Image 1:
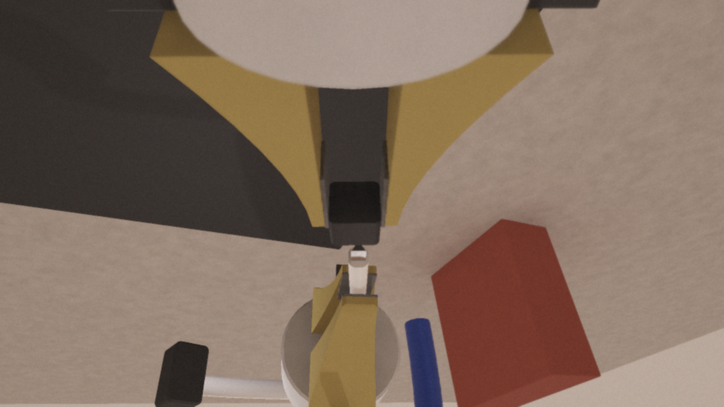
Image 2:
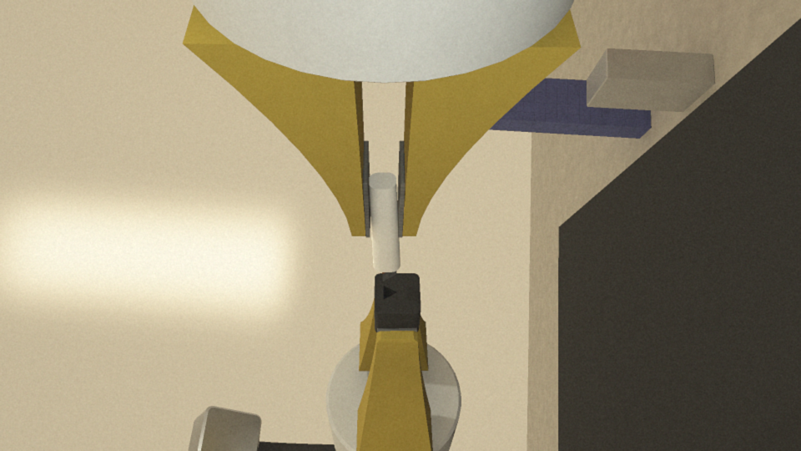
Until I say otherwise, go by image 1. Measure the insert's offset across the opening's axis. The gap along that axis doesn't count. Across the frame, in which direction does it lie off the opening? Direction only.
right
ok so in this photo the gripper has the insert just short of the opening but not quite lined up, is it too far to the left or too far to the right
too far to the right
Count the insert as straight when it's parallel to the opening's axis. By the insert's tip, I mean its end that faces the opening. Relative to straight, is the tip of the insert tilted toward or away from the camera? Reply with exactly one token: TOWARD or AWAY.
AWAY
